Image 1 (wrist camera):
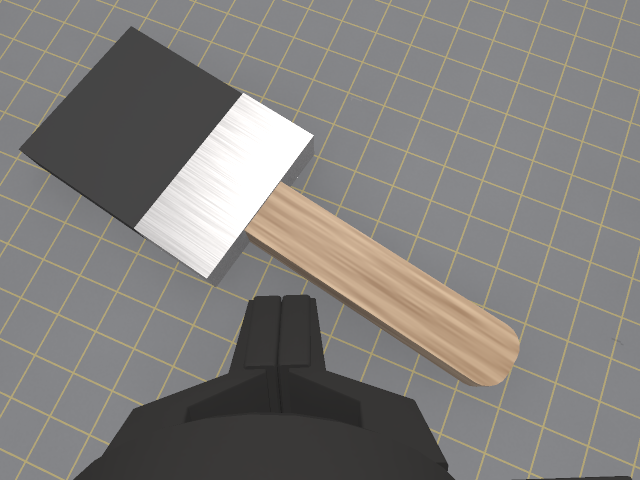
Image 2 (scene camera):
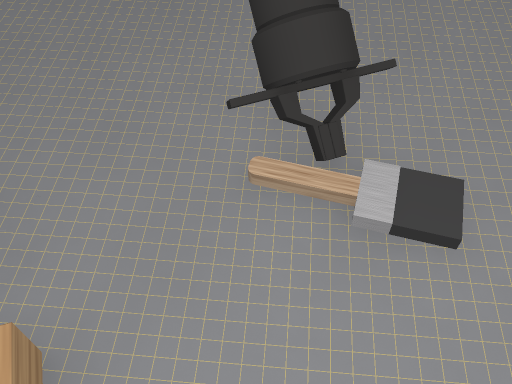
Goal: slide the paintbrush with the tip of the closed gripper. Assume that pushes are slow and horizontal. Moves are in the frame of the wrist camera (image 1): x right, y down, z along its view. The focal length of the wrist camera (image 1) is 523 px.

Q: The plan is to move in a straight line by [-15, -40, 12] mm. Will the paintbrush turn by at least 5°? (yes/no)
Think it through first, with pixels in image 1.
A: The push goes from [284, 324] to [236, 184].
In image 1, it goes mostly up.
The center of mass is at [239, 195].
The push's line passes through the center of mass.
Pushing up, through the center of mass, slides it with almost no turn.
Answer: no

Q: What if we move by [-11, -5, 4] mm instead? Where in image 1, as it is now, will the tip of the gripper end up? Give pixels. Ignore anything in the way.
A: [245, 303]

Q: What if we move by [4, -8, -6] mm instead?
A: [296, 299]
